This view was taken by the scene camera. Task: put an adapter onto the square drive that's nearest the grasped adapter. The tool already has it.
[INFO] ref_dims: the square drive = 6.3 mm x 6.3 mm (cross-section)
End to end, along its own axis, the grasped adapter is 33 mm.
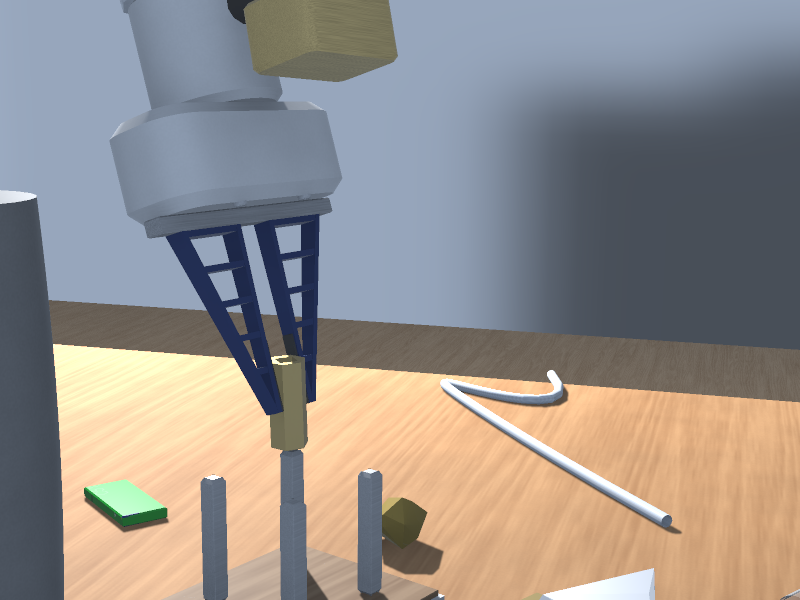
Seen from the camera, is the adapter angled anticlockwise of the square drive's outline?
No
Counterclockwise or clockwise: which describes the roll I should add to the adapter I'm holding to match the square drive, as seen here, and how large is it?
Counterclockwise, 28°.
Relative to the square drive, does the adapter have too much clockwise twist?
Yes.
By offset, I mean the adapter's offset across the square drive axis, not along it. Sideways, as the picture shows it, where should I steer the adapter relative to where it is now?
Further right
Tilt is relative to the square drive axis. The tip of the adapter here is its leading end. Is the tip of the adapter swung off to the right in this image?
Yes.
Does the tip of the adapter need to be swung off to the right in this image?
No.
